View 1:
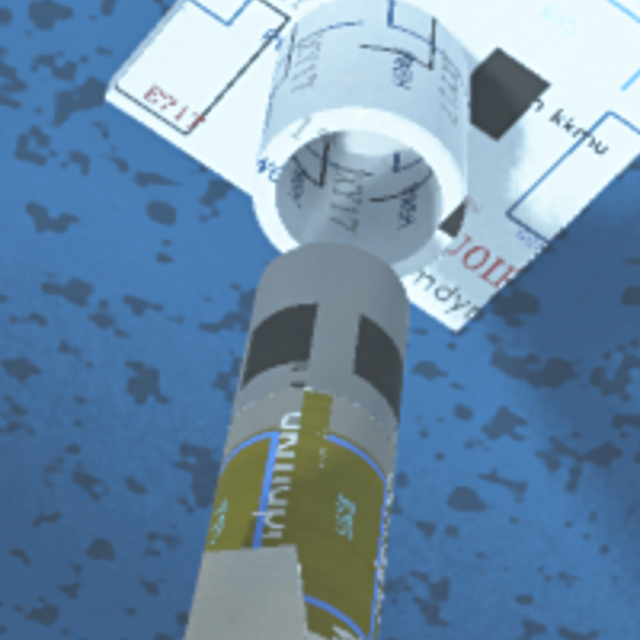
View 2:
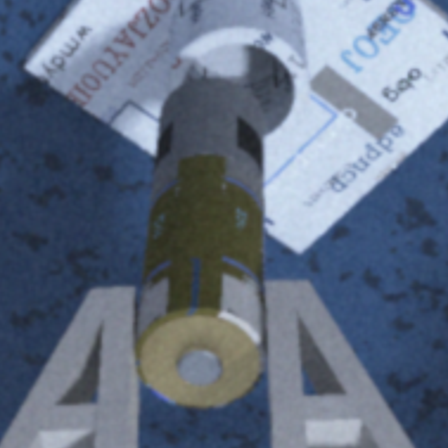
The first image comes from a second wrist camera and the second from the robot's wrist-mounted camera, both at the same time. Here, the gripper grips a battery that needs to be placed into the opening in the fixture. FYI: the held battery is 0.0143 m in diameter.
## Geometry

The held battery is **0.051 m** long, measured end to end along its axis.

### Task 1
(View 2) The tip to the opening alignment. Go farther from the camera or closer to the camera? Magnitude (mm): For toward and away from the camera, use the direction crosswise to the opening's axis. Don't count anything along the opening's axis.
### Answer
farther, 2 mm
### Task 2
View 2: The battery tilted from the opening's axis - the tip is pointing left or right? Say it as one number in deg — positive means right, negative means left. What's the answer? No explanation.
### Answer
+1
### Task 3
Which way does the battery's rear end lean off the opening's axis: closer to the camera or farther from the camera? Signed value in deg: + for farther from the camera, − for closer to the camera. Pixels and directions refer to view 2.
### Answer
-1
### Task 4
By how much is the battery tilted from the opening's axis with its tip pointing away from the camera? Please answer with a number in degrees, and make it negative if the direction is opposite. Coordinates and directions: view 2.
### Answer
+1
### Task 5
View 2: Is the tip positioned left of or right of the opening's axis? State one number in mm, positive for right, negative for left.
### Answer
-4
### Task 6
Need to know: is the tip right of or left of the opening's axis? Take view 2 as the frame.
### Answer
left
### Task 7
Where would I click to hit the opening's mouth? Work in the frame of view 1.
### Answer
[358, 200]
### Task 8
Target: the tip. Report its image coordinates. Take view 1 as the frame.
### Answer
[333, 300]
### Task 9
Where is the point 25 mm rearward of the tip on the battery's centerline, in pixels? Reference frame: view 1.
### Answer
[302, 505]
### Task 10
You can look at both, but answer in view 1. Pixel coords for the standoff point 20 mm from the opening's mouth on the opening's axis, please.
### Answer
[343, 337]
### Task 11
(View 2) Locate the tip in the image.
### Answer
[211, 122]
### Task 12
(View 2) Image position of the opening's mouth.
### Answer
[238, 94]
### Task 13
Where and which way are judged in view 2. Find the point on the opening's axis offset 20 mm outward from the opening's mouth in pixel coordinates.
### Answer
[240, 173]
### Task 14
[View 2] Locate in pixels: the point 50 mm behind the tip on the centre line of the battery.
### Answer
[200, 362]
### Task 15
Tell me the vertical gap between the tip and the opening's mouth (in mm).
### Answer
10 mm
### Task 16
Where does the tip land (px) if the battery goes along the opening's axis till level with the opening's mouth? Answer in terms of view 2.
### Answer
[211, 83]
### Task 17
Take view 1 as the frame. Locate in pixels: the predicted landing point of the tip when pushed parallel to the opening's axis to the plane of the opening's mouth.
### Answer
[341, 231]
